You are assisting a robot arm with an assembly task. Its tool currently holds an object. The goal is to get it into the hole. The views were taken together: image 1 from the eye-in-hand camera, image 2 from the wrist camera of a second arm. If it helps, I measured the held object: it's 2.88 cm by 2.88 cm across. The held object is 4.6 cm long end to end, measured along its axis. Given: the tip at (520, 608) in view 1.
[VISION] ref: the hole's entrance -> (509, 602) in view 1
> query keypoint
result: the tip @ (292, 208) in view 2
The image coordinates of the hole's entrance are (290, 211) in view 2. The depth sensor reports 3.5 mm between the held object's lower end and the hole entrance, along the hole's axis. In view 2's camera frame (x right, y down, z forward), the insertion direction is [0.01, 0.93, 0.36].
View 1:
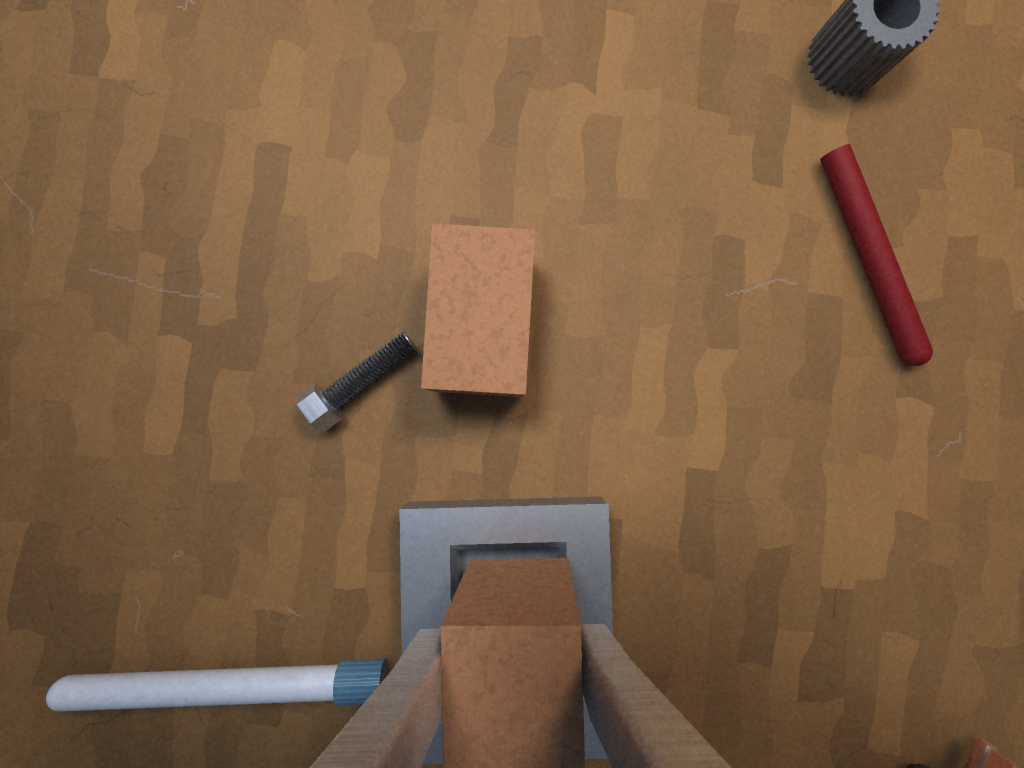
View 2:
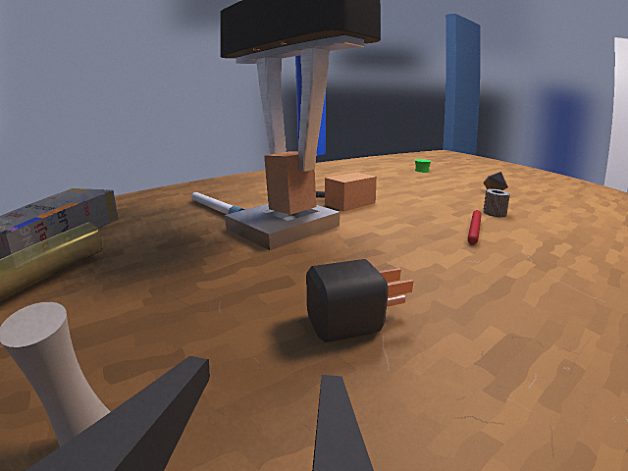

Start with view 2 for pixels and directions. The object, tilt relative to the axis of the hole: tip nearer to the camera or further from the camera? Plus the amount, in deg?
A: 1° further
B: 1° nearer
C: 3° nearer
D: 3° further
C
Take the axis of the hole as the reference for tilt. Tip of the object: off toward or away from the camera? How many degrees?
Toward, 3°
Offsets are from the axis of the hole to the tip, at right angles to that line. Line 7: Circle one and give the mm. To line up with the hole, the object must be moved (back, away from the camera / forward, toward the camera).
Back, away from the camera, 2.7 mm
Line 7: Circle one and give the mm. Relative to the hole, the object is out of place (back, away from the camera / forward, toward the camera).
Forward, toward the camera, 2.7 mm
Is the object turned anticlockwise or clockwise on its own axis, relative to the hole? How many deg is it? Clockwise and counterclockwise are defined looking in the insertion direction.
0°
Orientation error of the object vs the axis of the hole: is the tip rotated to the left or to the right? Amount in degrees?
Right, 3°
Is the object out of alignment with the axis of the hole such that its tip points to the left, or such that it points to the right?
Right
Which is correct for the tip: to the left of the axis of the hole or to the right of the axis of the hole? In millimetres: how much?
Right, 1.7 mm
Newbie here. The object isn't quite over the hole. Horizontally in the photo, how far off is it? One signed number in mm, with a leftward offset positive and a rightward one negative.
-1.7 mm
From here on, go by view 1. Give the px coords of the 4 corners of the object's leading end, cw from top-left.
(470, 558), (568, 558), (571, 658), (472, 658)
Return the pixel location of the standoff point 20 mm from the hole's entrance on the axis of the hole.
(509, 631)
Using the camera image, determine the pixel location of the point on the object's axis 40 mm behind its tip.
(513, 681)
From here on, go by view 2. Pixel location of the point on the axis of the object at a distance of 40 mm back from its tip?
(289, 161)
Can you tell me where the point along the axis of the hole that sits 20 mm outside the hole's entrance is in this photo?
(289, 188)
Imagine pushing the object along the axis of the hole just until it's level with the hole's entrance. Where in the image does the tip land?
(292, 212)
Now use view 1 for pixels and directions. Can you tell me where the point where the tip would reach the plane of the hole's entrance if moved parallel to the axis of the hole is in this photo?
(520, 603)
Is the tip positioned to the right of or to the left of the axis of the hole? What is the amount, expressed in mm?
Right, 3.1 mm
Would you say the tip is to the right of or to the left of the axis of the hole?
Right
